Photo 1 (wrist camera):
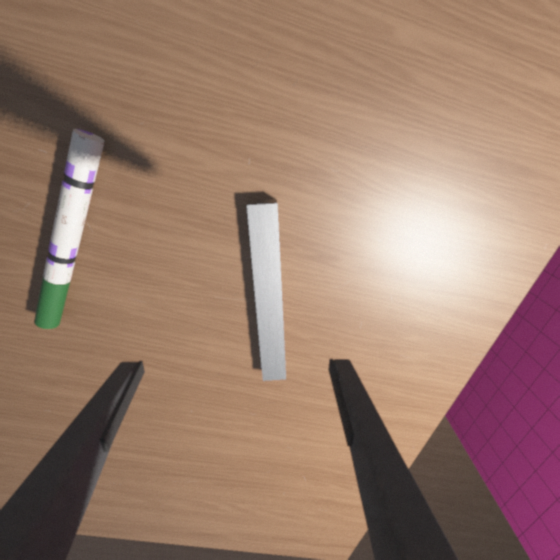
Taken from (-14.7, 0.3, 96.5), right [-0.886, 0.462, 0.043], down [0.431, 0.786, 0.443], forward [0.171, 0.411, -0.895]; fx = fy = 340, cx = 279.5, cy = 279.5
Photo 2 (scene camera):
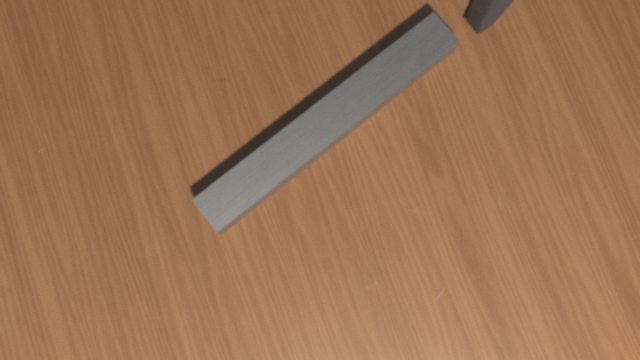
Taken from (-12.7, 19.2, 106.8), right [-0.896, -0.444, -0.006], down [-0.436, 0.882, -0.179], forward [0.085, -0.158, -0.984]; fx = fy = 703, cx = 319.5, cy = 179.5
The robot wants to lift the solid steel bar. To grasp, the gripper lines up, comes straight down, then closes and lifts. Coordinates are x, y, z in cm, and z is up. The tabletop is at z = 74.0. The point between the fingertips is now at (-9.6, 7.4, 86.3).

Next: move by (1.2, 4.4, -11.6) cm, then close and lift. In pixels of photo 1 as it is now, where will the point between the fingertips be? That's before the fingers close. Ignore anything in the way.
(264, 308)

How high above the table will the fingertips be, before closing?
0.7 cm

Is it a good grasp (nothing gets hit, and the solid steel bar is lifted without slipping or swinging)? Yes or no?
Yes

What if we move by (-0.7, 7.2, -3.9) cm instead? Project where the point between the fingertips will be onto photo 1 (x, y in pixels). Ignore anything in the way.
(318, 400)

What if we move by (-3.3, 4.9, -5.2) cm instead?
(340, 340)

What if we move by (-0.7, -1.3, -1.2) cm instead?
(238, 315)

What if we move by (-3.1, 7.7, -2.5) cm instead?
(367, 409)
